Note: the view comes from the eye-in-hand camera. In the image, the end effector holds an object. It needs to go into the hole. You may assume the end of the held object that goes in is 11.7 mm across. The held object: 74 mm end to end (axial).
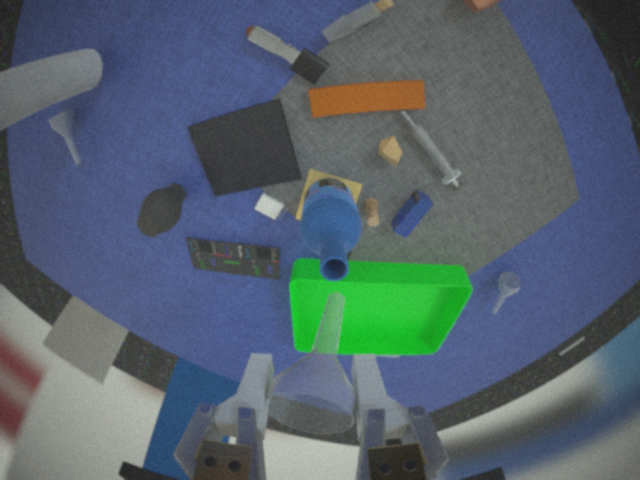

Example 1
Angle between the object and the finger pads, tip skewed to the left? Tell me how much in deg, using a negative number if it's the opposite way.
-11
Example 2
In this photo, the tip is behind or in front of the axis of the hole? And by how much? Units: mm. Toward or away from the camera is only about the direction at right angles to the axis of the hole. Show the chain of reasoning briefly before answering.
Tip at (336, 298), hole at (334, 269)
Gap along the axis ≈ 26.3 mm
Pushed straight in, it lands at (334, 273)
Its miss has a component of 4.3 px away from the viewer
Scale that way ≈ 1.32 px/mm
Offset = 4.3 / 1.32 = 3.3 mm
=> 3.3 mm behind
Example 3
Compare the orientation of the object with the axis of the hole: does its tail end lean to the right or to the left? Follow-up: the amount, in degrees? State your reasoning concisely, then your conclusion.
Tip at (336, 298)
50 mm back along its center line: (320, 369)
If it were straight, that would be at (342, 368)
The difference has a component of 22.1 px to the left
At about 2.32 px/mm, that's 22.1 / 2.32 = 9.5 mm
Its tail end leans asin(9.5 / 50) = 11° that way, so its tip points to the right
=> 11° left
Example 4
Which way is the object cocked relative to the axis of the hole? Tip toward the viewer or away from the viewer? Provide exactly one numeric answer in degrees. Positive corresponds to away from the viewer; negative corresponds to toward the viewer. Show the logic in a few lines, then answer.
If it were straight, the object would be seen about 38° from end-on
It's seen about 40° from end-on
Its tail end leans 40 - 38 = 2° away from the viewer, so its tip points toward the viewer
=> -2
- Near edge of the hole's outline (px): (333, 258)
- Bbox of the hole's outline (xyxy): [322, 258, 346, 279]
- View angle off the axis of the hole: 32°
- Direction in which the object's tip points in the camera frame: [0.19, -0.47, 0.87]
